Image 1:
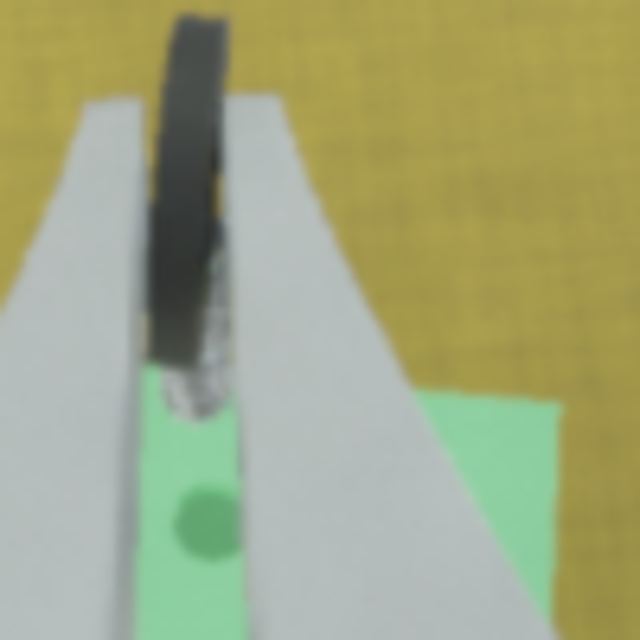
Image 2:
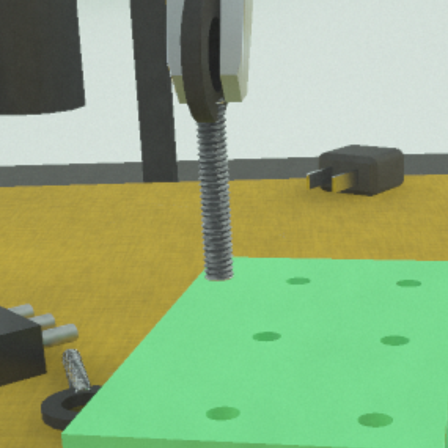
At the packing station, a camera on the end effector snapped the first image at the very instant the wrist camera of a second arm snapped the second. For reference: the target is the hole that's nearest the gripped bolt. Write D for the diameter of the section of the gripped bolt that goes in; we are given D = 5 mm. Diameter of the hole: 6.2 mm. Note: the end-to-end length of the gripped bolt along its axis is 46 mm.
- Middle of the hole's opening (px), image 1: [212, 521]
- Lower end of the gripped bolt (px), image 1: [196, 391]
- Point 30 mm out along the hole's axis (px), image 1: [208, 393]
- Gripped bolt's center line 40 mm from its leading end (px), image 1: [185, 159]
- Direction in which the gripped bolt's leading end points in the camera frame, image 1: [0.02, 0.48, 0.87]
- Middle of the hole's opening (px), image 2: [222, 413]
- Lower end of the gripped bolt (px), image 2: [219, 277]
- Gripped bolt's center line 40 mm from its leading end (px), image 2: [205, 23]
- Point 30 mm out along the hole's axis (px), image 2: [213, 246]
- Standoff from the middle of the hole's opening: 25.2 mm
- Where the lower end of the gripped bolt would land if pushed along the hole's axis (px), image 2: [226, 417]
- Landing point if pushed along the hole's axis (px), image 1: [201, 499]
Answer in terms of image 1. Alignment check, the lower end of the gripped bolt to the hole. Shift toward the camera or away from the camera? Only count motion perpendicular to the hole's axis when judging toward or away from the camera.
Toward
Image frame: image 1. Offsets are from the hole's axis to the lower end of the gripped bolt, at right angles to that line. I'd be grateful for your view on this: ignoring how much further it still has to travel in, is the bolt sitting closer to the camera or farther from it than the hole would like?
farther
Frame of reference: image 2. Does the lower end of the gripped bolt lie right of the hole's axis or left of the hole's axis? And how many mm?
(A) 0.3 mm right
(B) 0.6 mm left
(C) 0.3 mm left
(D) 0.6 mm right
D
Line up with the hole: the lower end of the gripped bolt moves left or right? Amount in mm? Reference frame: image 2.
Left, 0.6 mm
